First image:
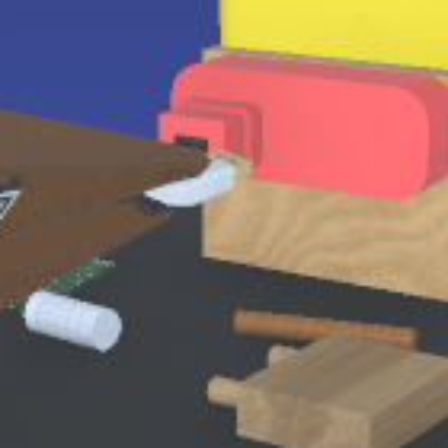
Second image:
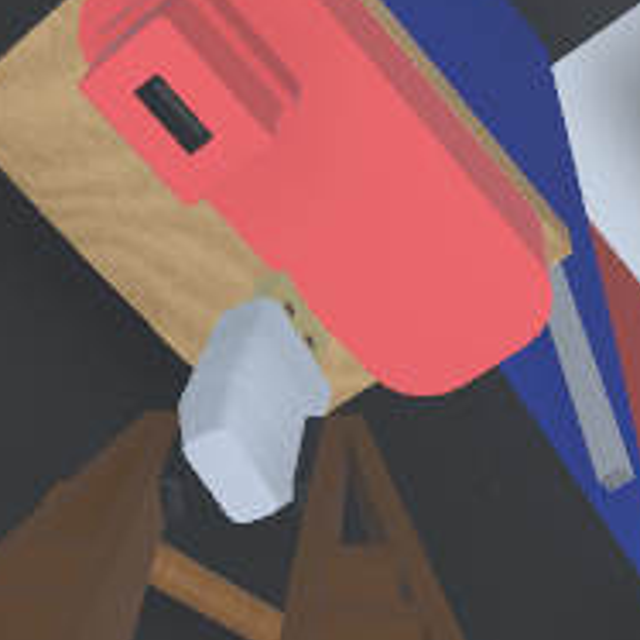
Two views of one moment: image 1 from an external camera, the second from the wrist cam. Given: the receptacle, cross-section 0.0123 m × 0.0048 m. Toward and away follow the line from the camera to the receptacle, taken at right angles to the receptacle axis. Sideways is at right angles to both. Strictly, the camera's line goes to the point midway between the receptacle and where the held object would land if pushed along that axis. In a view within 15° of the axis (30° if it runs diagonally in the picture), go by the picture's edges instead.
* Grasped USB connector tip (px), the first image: (236, 161)
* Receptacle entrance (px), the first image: (190, 143)
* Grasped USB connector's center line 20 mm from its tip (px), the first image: (196, 176)
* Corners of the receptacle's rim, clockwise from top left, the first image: (174, 134), (207, 138), (207, 153), (174, 148)
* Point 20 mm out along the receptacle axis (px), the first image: (156, 156)
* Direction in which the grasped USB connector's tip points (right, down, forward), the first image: [0.67, -0.21, 0.71]
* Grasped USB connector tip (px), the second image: (292, 310)
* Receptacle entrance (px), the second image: (173, 114)
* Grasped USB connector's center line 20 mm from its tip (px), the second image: (263, 389)
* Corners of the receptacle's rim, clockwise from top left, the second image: (132, 92), (157, 72), (214, 136), (190, 156)
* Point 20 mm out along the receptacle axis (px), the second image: (141, 174)
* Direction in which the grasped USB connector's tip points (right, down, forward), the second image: [0.07, -0.37, 0.93]
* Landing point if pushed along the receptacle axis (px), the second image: (306, 246)
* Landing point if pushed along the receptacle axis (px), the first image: (265, 149)

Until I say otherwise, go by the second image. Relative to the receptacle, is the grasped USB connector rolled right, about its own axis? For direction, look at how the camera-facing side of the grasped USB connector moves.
Yes

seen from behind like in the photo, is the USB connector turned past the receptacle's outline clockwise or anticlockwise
clockwise

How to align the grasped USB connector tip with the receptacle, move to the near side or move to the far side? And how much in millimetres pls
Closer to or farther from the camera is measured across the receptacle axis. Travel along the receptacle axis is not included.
13 mm to the near side

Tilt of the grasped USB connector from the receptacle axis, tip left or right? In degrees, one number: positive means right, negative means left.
+5

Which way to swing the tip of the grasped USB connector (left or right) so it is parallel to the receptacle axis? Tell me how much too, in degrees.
5° left

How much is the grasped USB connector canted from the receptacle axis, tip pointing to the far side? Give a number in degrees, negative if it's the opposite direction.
+1

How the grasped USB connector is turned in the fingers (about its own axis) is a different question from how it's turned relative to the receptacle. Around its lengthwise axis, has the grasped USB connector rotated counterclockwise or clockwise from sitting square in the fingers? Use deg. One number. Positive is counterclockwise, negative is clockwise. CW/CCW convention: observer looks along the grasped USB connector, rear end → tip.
+27

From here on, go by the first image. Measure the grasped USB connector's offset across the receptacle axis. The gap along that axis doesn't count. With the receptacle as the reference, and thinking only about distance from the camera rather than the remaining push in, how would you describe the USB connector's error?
Closer to the camera than the target
